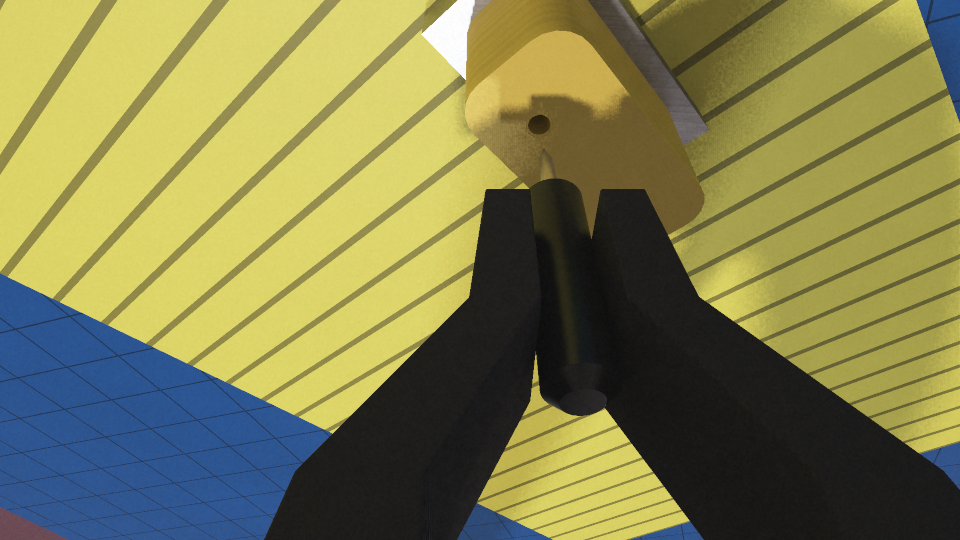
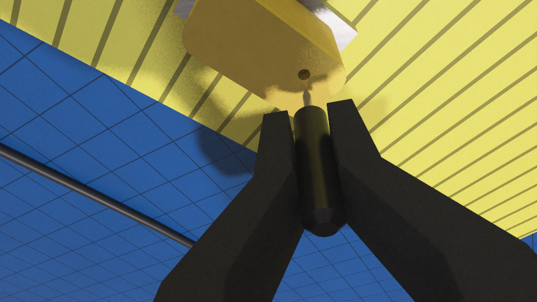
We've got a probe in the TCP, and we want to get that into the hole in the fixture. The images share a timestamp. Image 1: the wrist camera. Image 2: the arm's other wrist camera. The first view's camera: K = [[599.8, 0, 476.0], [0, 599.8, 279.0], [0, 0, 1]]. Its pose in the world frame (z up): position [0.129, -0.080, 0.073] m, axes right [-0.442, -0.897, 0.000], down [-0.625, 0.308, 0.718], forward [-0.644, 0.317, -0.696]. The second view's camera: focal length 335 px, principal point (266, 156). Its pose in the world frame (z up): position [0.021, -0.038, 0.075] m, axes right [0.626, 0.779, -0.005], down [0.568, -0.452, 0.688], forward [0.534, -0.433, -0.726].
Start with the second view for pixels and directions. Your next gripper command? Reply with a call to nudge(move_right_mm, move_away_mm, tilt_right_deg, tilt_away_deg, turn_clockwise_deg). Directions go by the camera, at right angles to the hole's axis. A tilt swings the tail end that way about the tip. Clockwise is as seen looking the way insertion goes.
nudge(0.2, -0.2, 0, -1, 0)

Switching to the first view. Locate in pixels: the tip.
(543, 149)

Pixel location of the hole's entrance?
(539, 126)

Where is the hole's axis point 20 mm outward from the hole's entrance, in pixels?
(548, 194)

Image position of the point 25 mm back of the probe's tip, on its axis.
(558, 247)

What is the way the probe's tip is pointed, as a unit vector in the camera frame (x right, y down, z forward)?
[-0.01, -0.71, 0.71]

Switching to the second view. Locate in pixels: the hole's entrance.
(304, 75)

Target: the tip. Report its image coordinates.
(305, 89)

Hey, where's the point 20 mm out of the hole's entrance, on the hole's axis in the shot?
(309, 111)

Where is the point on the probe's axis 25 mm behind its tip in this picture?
(313, 143)

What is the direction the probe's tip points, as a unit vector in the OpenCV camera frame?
[0.01, -0.70, 0.71]

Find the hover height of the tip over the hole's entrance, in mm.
8

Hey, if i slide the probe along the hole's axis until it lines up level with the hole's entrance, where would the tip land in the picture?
(303, 76)

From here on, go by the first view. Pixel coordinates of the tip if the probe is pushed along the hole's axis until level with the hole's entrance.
(540, 125)

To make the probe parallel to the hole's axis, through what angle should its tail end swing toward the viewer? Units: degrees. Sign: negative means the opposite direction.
-0.9
